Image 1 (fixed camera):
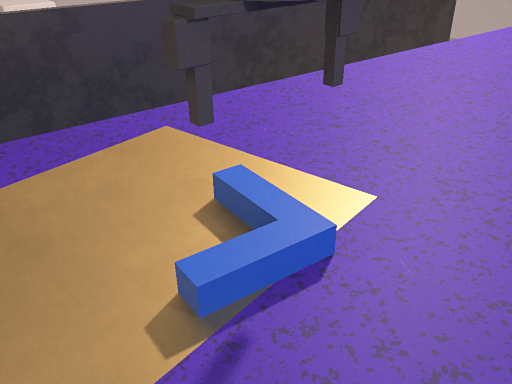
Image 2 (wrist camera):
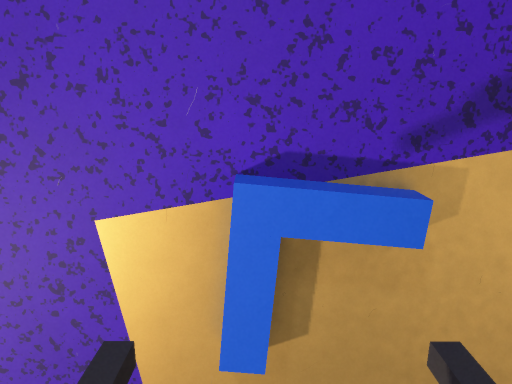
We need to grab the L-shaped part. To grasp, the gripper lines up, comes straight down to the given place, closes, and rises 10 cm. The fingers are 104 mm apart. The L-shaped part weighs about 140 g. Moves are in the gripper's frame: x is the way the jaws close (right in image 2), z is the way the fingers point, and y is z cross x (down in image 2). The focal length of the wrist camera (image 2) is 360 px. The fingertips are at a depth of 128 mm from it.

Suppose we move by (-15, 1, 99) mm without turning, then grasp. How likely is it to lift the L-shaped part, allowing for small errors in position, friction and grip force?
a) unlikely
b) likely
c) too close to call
b

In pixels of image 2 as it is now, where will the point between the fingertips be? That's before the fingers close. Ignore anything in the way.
(245, 247)

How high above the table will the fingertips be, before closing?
10 mm
